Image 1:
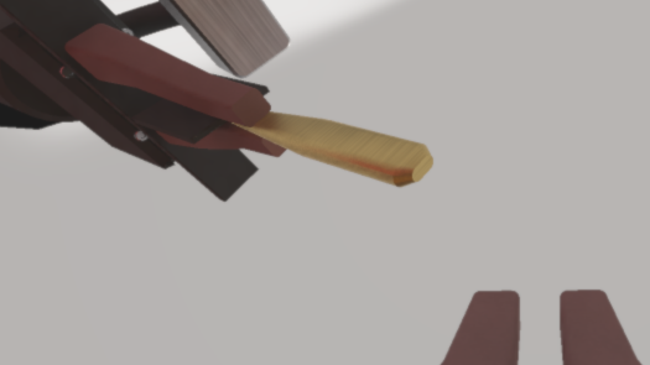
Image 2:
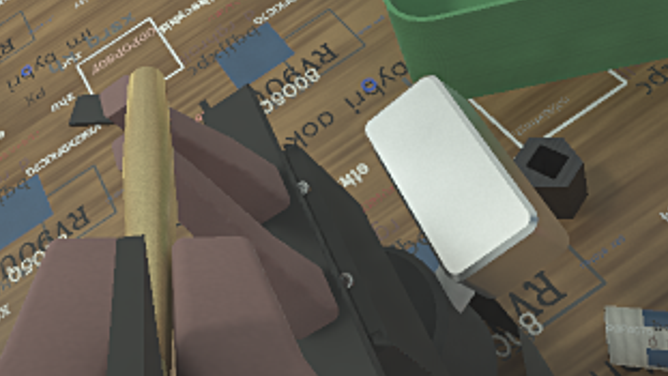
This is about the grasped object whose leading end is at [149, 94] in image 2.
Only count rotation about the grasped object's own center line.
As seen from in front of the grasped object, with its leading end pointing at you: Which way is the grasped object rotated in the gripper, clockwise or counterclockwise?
Clockwise
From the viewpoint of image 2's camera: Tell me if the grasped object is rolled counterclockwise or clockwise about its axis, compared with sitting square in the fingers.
Counterclockwise
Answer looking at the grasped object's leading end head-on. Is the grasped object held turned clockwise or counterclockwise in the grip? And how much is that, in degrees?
7° clockwise
